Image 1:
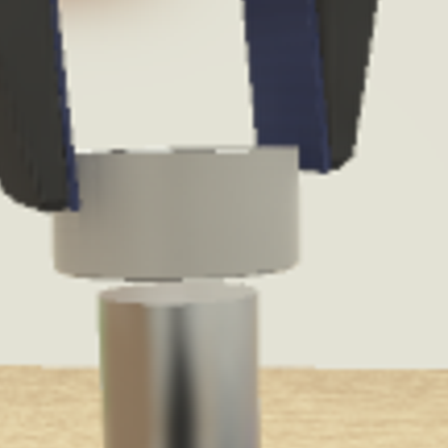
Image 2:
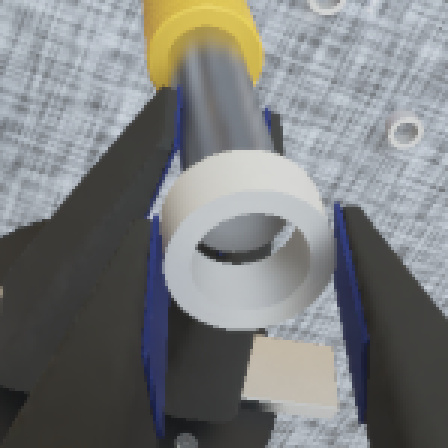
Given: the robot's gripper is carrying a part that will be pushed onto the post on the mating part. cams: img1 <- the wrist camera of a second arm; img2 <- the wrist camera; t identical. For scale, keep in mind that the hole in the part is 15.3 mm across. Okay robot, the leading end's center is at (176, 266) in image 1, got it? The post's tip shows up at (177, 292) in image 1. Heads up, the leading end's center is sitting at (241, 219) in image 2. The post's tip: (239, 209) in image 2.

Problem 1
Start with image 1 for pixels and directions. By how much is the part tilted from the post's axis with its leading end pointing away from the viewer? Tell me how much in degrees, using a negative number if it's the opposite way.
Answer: 0
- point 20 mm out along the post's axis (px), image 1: (172, 66)
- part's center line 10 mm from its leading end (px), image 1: (174, 153)
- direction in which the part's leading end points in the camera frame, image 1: [0.02, 0.99, 0.14]
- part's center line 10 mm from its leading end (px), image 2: (251, 262)
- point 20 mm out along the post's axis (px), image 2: (260, 299)
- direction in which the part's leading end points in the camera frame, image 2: [-0.16, -0.39, 0.91]
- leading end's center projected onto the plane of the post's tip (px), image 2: (238, 209)
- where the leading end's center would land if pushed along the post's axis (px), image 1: (177, 292)
